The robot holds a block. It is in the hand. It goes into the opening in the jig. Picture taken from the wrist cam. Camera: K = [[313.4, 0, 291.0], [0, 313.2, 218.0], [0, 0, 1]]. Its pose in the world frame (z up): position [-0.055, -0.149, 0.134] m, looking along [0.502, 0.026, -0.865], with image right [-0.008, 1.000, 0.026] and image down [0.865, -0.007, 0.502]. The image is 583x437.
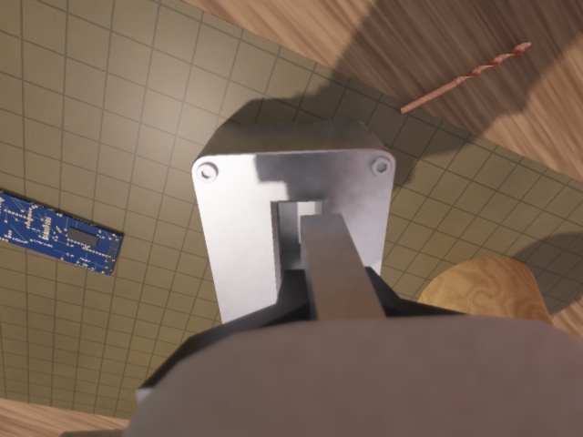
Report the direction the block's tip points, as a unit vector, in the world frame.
[0.03, -0.03, -1.00]
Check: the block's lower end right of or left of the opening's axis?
right
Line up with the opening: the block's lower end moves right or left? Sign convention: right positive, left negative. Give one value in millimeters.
-6.6
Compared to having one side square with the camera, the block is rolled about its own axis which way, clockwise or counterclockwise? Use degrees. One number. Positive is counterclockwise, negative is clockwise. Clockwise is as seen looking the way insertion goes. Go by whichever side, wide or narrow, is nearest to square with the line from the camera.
-11
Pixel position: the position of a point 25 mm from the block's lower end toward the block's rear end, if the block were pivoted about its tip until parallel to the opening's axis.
(329, 316)
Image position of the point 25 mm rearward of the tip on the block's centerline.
(332, 314)
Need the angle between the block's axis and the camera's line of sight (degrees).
37 deg
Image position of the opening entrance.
(300, 251)
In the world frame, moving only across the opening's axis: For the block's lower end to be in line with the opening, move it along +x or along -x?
+x
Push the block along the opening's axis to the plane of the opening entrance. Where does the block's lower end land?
(317, 247)
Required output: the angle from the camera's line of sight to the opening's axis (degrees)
36 deg
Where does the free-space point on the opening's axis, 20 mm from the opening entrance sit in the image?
(303, 289)
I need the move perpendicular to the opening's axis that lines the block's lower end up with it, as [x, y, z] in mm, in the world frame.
[2.2, -6.3, 0.0]
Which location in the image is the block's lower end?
(319, 260)
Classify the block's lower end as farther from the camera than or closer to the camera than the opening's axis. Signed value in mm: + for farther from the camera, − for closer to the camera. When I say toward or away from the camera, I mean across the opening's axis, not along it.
-1.3
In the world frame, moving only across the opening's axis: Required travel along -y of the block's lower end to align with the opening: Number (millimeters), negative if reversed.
6.3
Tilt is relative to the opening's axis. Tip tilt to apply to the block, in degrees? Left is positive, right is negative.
-2°
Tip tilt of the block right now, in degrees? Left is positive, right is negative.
+2°
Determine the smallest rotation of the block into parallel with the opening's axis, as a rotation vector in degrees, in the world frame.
[2, 2, 0]
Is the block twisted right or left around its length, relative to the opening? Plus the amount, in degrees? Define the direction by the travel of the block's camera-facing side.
0 deg
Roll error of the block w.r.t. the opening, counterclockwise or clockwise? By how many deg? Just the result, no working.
0 deg
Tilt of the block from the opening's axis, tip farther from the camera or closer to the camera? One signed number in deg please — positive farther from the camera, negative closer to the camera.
2
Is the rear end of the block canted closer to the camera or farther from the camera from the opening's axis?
closer
